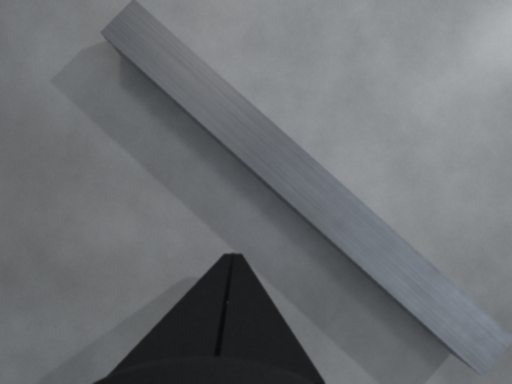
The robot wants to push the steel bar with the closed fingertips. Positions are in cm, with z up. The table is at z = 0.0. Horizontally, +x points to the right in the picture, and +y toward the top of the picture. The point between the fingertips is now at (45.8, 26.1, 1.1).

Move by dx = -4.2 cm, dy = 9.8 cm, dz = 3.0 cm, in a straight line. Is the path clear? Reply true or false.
true

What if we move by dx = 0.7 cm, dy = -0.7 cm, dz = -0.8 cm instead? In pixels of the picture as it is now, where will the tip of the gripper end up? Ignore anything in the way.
(247, 265)
